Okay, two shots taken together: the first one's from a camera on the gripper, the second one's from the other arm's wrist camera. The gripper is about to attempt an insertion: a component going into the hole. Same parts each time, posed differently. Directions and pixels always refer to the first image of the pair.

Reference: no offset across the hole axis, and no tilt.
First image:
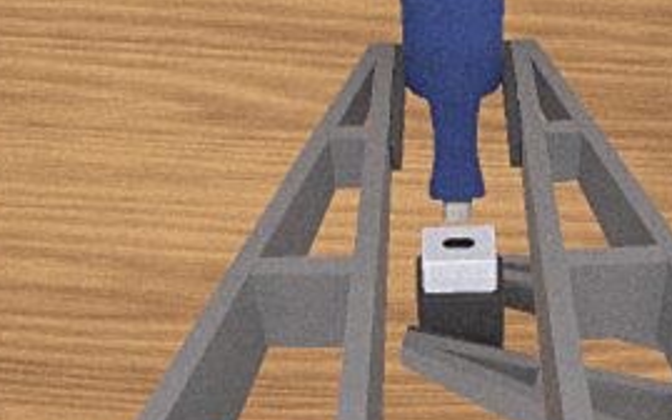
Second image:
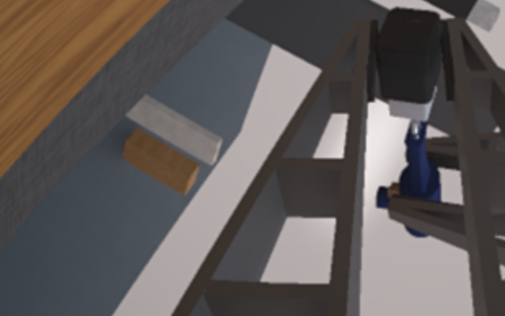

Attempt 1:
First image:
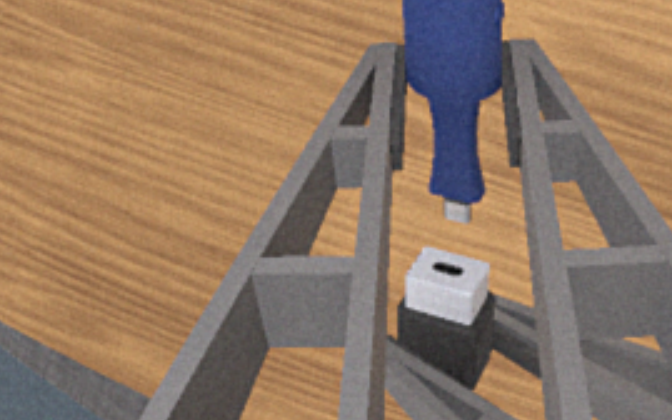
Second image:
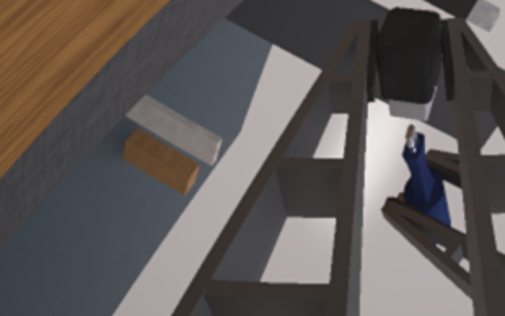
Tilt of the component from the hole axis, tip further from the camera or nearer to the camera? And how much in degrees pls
Further, 4.1°

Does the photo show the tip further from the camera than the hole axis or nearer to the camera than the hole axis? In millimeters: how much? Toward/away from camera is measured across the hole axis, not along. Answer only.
Further, 0.9 mm

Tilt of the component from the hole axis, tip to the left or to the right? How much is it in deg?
Right, 3.2°
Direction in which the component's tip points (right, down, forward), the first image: [0.01, 0.83, 0.55]

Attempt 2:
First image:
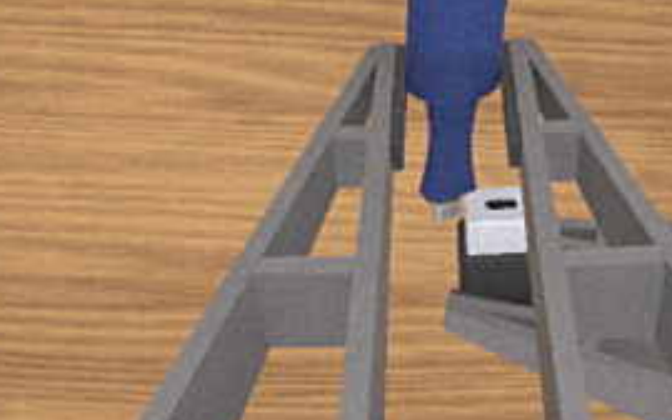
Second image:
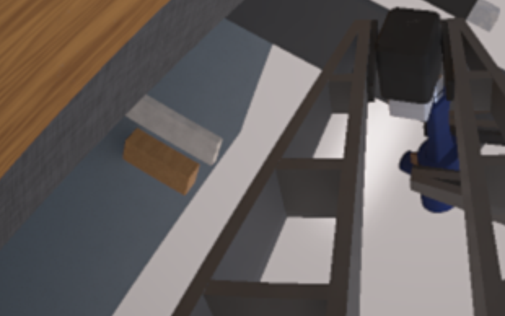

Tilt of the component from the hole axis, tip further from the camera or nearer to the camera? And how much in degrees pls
Further, 1.3°

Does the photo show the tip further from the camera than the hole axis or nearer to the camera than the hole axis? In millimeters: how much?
Nearer, 4.1 mm

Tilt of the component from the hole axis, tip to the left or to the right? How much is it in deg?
Left, 3.7°
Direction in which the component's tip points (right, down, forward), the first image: [-0.06, 0.82, 0.57]

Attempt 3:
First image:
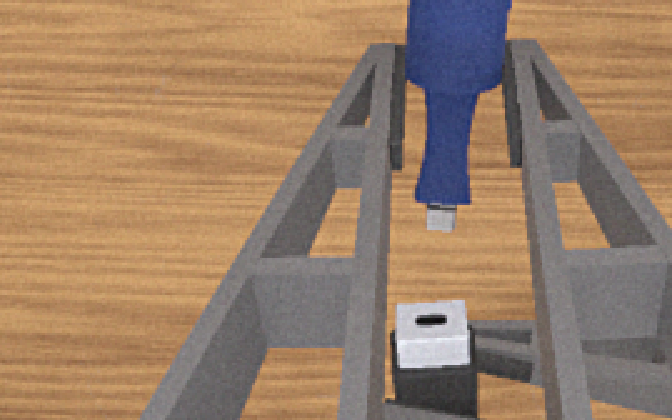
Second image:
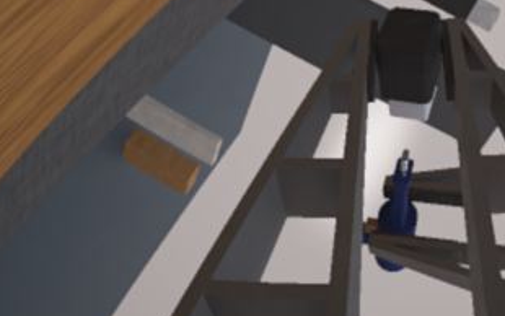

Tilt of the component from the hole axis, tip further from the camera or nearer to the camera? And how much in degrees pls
Nearer, 7.1°

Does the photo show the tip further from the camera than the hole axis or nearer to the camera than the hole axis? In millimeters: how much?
Further, 2.8 mm

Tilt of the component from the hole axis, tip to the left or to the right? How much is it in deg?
Left, 6.1°
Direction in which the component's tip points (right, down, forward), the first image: [-0.09, 0.90, 0.44]
